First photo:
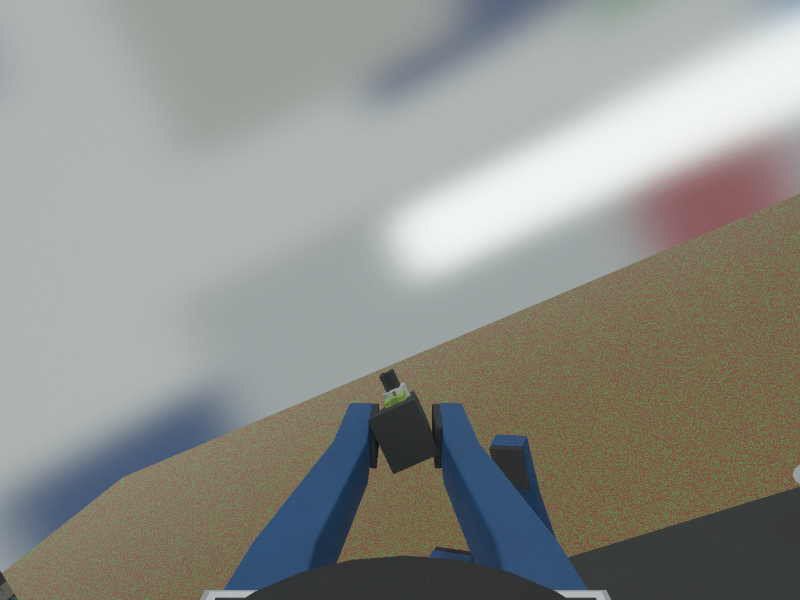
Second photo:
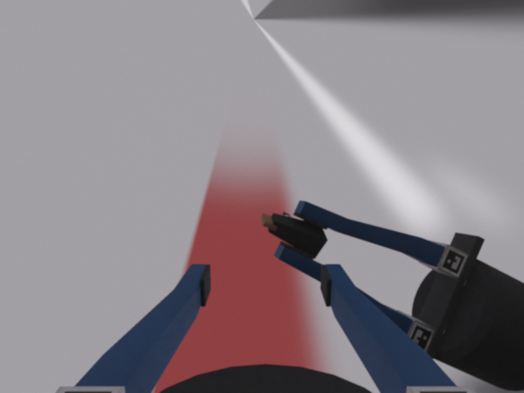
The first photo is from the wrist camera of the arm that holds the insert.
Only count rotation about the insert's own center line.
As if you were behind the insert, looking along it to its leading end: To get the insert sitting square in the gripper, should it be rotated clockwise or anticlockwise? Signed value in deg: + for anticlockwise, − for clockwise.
-25

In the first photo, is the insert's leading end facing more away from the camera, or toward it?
Away
